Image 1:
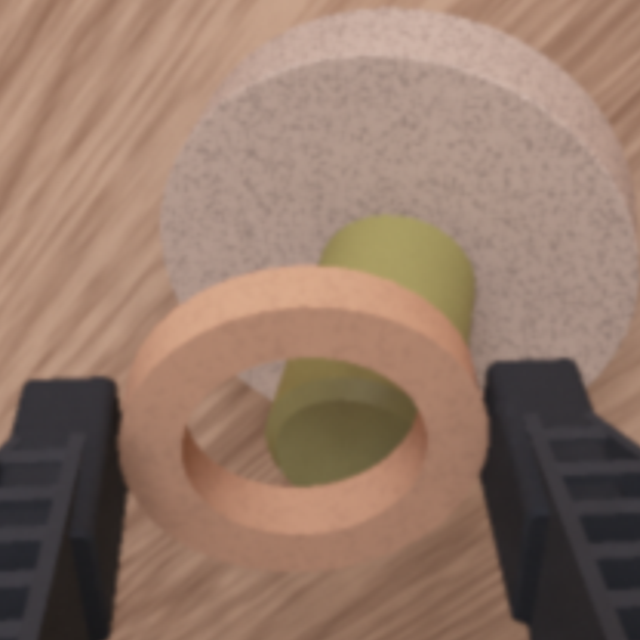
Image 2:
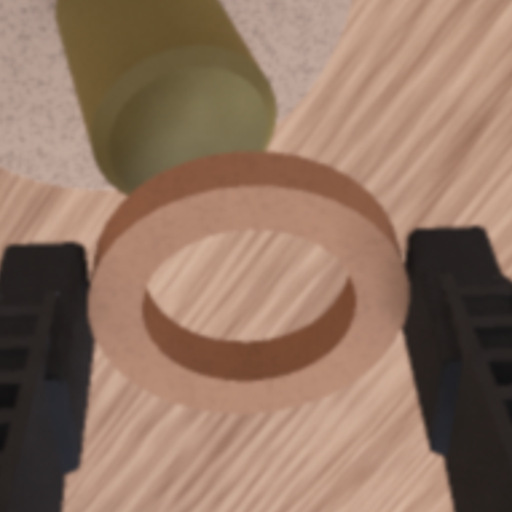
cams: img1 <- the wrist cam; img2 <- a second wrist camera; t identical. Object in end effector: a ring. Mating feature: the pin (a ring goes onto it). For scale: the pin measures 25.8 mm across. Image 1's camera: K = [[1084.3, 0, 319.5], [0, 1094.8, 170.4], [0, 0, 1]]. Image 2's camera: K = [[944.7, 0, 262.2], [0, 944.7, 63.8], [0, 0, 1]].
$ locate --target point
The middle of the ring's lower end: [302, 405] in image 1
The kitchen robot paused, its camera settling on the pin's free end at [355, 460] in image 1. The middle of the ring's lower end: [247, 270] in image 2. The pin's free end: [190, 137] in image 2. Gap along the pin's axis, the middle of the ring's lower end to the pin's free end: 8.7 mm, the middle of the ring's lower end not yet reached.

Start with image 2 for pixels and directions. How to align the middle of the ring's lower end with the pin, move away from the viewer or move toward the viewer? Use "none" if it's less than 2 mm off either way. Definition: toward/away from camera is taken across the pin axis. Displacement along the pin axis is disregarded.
toward
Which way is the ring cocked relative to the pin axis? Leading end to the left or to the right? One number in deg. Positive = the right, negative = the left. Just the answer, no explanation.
+14
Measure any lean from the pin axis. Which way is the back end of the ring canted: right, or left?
It's canted left.
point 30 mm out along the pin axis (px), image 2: [258, 293]
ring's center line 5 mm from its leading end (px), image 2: [249, 298]
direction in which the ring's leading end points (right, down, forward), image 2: [-0.05, -0.54, 0.84]
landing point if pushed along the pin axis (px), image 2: [230, 230]
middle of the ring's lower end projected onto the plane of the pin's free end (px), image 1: [317, 355]
